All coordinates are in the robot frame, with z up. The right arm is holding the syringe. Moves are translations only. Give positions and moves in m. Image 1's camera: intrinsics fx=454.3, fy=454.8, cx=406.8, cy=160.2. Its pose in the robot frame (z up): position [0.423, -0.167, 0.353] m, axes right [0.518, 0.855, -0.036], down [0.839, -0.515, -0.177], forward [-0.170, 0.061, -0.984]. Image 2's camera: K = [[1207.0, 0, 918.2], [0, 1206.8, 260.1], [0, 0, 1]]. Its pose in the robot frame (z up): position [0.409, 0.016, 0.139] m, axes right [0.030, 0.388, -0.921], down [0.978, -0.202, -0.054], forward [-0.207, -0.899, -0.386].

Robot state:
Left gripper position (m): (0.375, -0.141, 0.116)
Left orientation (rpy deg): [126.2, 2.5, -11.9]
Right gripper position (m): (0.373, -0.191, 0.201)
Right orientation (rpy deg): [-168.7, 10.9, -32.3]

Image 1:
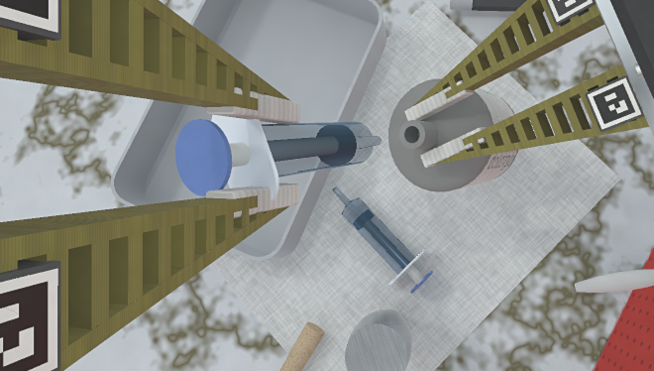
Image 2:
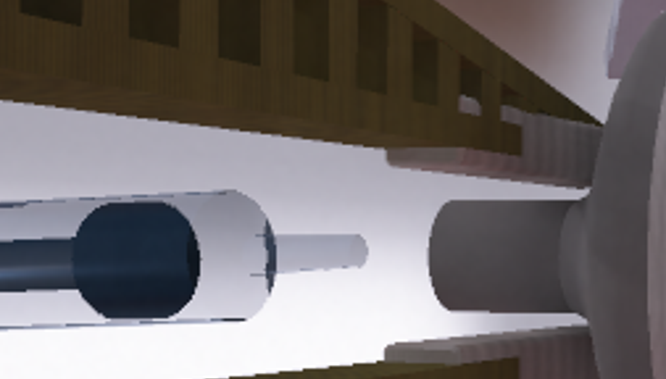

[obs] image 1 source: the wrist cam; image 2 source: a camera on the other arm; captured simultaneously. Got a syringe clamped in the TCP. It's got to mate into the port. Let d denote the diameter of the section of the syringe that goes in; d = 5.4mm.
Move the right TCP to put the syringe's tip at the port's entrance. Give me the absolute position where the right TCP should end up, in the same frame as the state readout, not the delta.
(0.376, -0.175, 0.189)
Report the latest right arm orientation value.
[-168.7, 10.9, -32.3]
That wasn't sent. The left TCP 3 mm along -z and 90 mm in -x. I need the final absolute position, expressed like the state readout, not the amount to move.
(0.285, -0.141, 0.113)
